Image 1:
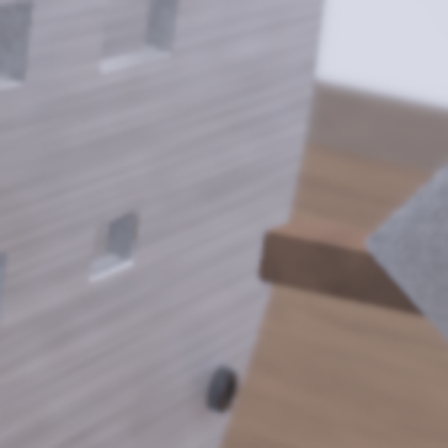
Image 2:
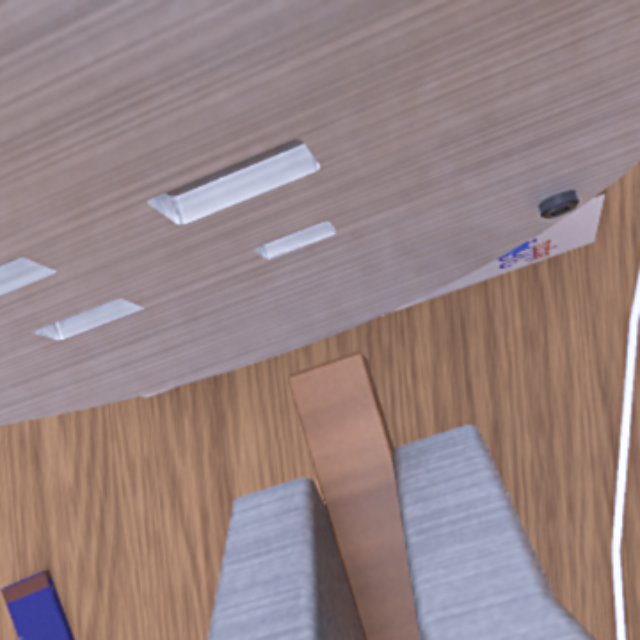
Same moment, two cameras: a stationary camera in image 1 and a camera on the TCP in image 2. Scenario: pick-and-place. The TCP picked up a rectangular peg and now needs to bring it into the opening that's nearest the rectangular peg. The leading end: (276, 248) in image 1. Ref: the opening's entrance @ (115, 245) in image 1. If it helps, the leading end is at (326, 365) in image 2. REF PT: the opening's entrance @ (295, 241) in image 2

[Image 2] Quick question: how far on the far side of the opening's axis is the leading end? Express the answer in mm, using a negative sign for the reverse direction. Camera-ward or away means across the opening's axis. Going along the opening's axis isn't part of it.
-2.9

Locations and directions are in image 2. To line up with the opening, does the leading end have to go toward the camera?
No

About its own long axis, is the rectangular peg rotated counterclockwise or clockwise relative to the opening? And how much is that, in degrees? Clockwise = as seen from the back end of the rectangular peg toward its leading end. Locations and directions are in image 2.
Clockwise, 2.8°

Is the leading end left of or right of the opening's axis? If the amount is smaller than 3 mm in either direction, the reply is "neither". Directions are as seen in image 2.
neither
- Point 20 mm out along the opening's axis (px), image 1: (316, 290)
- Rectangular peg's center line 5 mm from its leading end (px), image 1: (329, 259)
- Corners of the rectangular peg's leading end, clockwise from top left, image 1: (263, 232), (295, 221), (288, 263), (256, 276)
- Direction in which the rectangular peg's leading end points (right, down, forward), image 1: [-0.87, -0.23, 0.45]
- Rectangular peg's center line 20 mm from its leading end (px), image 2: (376, 531)
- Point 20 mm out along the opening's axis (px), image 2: (341, 403)
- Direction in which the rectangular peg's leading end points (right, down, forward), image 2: [-0.29, -0.96, 0.02]
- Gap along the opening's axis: 15.6 mm
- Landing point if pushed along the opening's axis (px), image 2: (289, 234)
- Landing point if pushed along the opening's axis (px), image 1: (119, 214)
